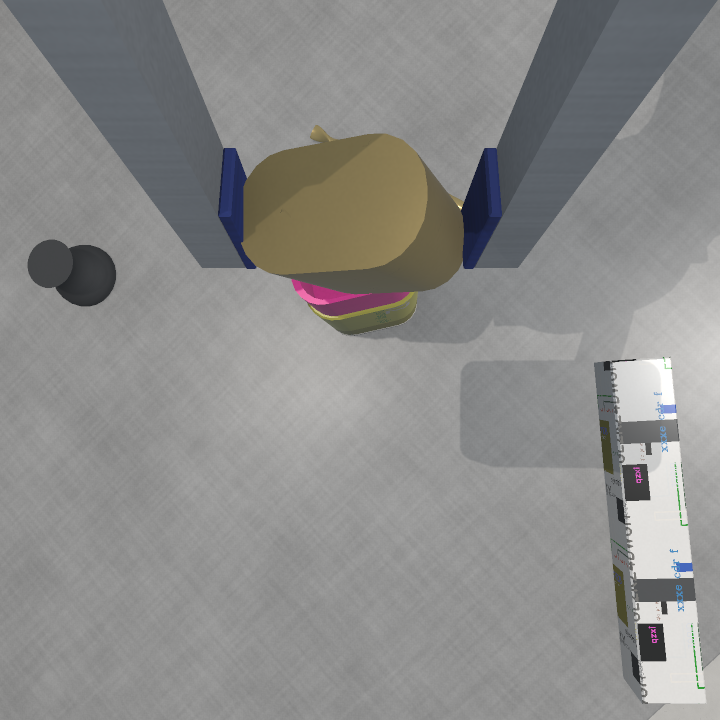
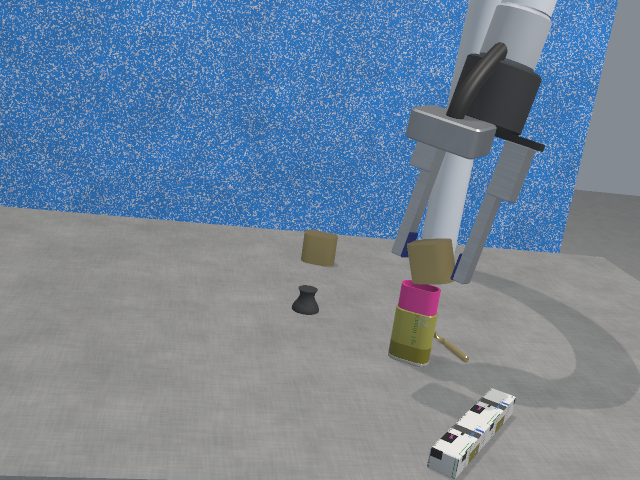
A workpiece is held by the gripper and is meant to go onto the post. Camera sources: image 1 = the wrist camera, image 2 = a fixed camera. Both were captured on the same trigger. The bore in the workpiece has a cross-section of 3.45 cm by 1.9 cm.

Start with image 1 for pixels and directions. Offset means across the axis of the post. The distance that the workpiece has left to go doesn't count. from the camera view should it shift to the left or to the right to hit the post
to the left

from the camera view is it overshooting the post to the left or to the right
to the right

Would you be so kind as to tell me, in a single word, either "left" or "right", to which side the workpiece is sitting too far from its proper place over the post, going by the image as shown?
right

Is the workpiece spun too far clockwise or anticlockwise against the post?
clockwise

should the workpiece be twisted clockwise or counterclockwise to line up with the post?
counterclockwise

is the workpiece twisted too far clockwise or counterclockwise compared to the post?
clockwise

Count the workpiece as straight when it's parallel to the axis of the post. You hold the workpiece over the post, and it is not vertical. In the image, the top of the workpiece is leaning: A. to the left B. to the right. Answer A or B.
A

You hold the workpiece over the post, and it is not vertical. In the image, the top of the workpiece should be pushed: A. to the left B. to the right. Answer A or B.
B
